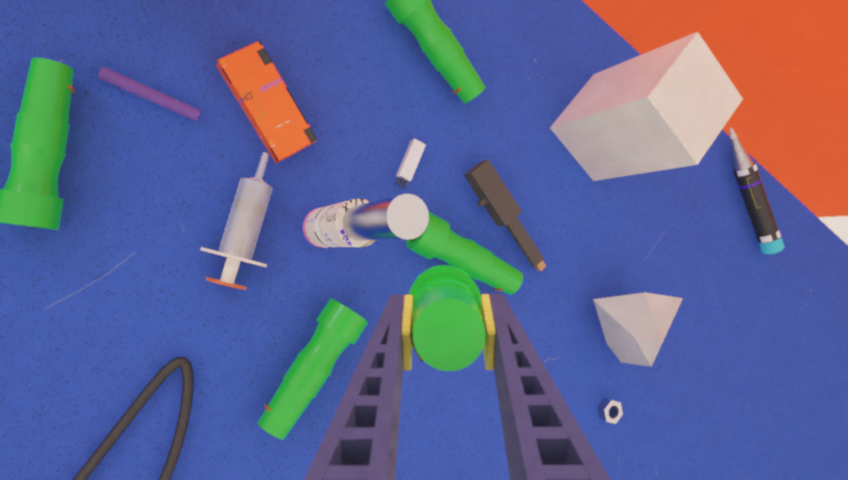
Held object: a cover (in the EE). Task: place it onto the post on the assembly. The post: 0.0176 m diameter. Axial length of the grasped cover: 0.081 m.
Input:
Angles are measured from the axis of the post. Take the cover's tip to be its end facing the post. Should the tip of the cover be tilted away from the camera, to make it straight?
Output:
No
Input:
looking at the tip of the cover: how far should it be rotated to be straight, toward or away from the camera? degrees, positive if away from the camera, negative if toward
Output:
-25°
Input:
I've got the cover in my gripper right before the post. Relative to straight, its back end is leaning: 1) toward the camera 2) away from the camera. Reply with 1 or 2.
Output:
1
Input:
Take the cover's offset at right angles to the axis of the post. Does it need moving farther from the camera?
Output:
No.
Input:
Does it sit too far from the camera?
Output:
Yes.
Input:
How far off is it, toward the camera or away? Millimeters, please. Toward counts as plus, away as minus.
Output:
-14 mm
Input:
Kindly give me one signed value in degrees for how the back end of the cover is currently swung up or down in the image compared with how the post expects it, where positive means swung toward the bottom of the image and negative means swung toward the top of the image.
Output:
+2°
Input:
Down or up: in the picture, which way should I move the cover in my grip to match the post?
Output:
up
